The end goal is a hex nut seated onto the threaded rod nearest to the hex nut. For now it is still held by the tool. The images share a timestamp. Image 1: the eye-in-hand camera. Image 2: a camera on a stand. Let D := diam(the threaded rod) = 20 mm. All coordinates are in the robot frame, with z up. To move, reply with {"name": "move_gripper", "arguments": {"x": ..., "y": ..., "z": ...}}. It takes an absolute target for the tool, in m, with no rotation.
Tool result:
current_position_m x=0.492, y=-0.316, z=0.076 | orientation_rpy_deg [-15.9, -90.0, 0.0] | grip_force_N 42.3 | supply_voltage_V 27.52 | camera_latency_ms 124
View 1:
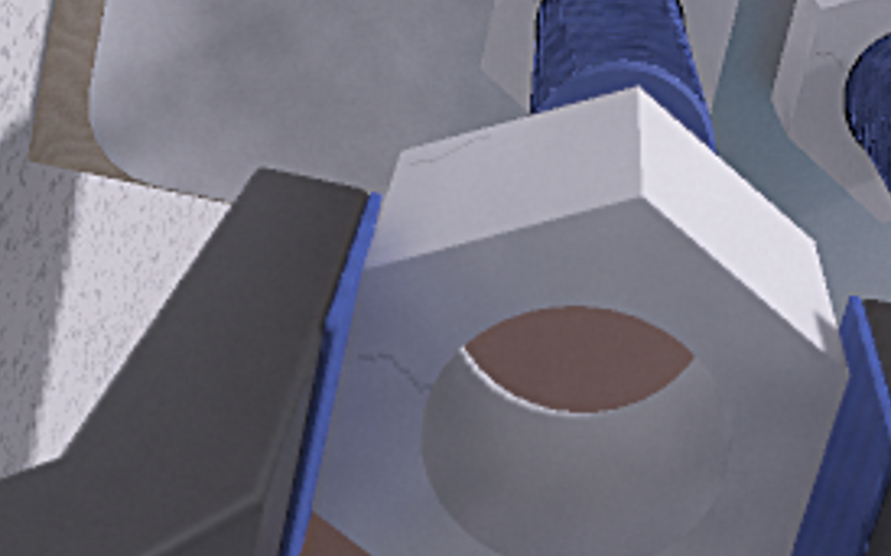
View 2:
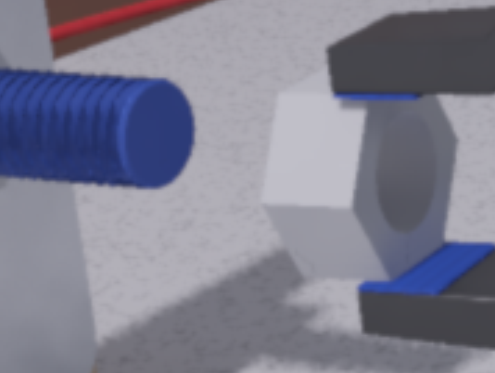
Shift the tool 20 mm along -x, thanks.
{"name": "move_gripper", "arguments": {"x": 0.472, "y": -0.316, "z": 0.076}}
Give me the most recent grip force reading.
42.3 N
